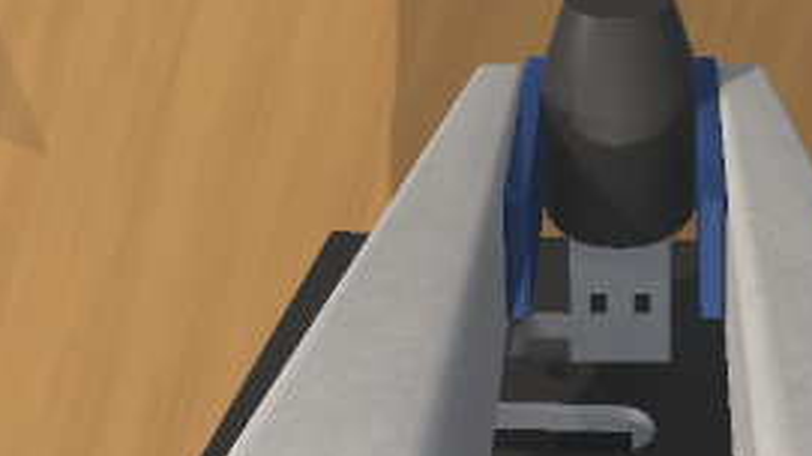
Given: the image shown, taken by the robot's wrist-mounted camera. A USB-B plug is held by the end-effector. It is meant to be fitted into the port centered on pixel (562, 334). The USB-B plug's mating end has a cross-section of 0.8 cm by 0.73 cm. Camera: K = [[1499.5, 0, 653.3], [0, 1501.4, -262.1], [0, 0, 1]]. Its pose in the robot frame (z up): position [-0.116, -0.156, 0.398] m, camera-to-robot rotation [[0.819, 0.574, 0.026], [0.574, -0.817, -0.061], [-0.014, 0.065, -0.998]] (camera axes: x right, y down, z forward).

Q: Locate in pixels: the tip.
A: (621, 334)

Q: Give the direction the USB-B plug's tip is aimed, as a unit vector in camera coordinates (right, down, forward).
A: [0.00, 0.96, 0.26]

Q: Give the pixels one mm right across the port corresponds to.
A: 11.5

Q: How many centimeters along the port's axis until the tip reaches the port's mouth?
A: 0.23 cm

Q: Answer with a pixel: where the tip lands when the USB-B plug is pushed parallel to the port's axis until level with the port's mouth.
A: (620, 360)

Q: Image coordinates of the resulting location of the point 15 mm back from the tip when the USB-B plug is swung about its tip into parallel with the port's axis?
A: (624, 159)

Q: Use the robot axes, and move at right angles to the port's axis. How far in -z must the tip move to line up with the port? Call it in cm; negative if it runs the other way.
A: +0.44

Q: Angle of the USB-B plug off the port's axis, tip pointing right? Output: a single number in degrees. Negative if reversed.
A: +2

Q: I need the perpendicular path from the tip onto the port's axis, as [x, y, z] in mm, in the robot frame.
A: [-4.4, -2.9, -4.4]

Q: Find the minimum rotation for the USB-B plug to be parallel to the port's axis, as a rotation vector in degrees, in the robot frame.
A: [-10, -6, -1]

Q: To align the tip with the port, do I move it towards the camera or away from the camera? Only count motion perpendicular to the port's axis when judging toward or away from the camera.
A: Away

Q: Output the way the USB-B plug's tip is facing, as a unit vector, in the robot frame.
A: [0.56, -0.80, -0.20]

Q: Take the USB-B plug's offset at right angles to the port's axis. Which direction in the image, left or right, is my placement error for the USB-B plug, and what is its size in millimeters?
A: Right, 5.0 mm

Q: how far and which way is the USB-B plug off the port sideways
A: 5.0 mm right

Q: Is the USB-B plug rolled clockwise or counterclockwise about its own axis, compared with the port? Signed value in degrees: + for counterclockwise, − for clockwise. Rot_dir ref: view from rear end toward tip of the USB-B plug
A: +1

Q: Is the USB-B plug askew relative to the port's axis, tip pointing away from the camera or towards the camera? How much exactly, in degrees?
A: 11 degrees away

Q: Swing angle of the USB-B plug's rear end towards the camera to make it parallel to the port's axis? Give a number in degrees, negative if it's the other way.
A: -11

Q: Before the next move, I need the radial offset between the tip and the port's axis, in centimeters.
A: 0.69
